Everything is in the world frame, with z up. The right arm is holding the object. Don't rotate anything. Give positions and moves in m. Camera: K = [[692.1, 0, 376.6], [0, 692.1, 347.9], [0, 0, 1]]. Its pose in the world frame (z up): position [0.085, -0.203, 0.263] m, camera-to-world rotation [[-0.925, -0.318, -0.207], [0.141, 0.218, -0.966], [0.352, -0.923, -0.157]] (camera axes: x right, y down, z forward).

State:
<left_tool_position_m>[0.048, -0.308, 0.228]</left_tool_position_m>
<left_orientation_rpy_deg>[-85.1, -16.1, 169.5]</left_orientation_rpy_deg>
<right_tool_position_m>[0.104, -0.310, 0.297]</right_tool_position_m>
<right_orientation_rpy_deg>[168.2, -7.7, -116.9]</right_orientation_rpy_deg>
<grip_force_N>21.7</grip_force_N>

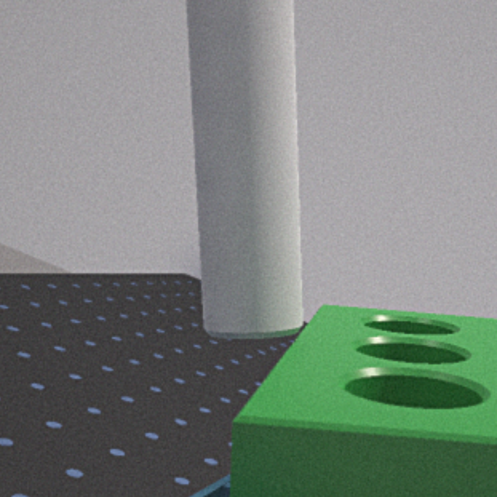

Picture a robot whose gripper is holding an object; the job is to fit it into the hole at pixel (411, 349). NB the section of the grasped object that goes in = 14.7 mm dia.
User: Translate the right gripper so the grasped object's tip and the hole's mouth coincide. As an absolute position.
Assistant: [0.081, -0.307, 0.303]
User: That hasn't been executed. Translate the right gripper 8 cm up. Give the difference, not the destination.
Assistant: [0.000, 0.000, 0.080]
